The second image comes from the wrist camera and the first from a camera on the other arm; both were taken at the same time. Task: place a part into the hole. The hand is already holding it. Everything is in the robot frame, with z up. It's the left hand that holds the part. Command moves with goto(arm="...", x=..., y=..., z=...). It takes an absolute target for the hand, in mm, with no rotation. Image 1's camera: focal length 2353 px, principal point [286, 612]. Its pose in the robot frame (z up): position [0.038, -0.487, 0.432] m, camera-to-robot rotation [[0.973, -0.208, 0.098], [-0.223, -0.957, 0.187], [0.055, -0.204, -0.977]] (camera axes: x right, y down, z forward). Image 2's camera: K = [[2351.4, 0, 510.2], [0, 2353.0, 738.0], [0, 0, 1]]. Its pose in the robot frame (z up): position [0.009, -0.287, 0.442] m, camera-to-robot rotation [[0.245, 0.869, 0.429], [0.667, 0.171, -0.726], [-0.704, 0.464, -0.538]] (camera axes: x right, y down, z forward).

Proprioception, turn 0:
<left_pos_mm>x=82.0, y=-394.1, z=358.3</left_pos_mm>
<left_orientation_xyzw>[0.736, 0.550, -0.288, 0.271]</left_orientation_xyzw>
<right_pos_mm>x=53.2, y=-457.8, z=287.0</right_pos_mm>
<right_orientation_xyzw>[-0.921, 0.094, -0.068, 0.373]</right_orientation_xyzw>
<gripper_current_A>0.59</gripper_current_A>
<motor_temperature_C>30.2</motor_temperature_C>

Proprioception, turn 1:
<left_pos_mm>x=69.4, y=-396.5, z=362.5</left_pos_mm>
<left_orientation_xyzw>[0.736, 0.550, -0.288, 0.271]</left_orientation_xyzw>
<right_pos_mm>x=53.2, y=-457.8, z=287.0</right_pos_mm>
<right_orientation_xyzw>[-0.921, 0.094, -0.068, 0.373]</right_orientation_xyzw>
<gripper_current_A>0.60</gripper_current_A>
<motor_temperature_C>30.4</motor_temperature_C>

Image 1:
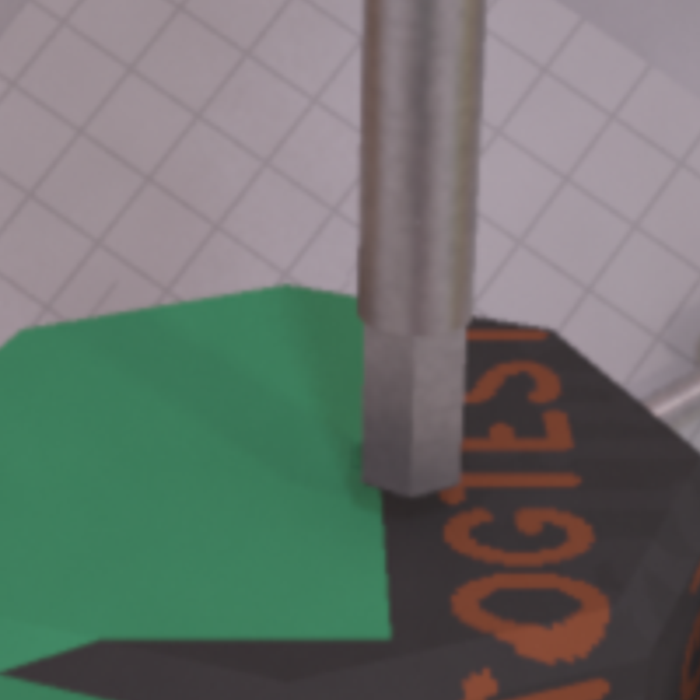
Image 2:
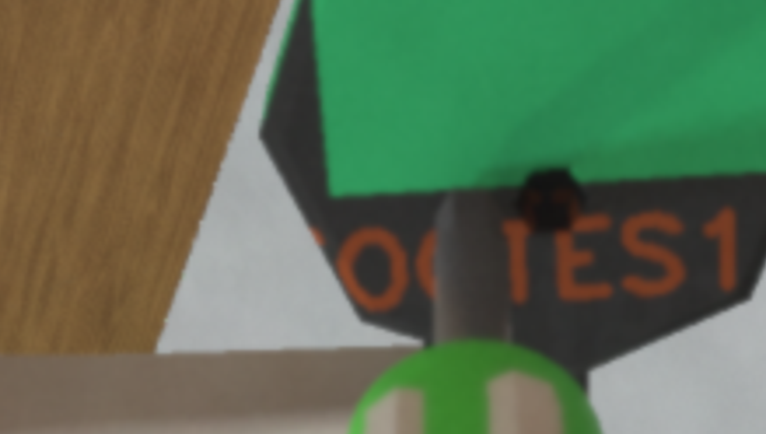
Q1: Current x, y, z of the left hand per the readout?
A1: x=69.4, y=-396.5, z=362.5
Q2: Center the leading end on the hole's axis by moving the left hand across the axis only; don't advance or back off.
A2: goto(arm="left", x=71.1, y=-391.4, z=356.9)
